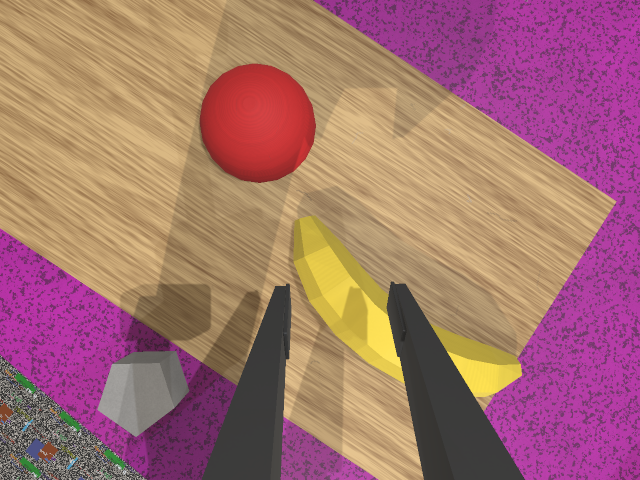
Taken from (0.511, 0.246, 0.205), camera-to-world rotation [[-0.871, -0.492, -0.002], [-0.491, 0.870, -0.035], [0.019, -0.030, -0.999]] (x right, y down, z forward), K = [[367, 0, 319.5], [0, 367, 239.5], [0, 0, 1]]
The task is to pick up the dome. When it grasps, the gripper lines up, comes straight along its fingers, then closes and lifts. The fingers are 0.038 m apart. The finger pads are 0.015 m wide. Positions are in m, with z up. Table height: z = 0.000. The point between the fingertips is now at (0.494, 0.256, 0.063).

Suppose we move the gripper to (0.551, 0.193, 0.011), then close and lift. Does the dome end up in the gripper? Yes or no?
No

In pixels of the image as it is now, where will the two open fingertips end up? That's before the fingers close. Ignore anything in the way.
(262, 129) and (333, 128)
